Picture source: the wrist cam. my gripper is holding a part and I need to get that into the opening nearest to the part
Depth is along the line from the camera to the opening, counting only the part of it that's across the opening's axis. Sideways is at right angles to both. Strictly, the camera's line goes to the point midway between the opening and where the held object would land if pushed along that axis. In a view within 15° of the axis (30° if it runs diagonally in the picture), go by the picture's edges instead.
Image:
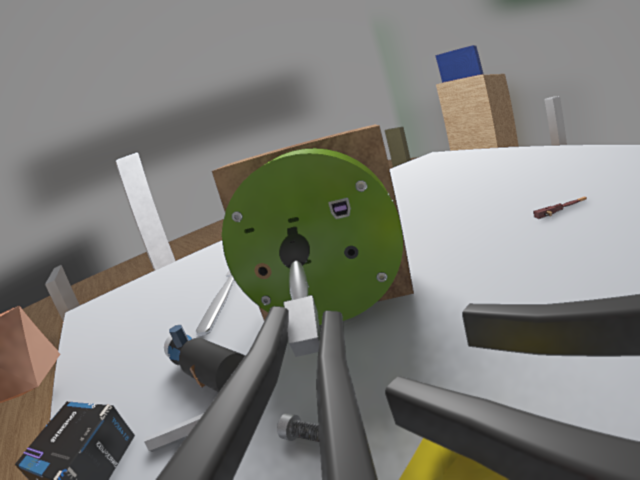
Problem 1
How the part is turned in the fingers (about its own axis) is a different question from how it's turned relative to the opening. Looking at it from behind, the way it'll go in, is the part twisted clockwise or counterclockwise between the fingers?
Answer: counterclockwise
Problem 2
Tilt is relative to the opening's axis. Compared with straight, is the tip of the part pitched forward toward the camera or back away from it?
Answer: The tip is pitched forward toward the camera.
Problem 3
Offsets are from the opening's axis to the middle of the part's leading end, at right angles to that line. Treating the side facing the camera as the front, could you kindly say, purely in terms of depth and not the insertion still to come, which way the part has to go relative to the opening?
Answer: Toward the front
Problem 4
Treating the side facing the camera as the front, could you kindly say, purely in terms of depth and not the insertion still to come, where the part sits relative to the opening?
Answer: Behind it
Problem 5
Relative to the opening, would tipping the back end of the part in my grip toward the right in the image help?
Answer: No
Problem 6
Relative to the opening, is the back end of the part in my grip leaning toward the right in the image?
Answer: Yes
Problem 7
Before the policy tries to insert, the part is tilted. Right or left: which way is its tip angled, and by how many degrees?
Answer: Left, 18 degrees
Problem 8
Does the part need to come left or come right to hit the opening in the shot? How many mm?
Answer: Left, 1 mm
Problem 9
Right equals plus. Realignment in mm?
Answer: -1 mm
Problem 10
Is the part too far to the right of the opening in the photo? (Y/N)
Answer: Y
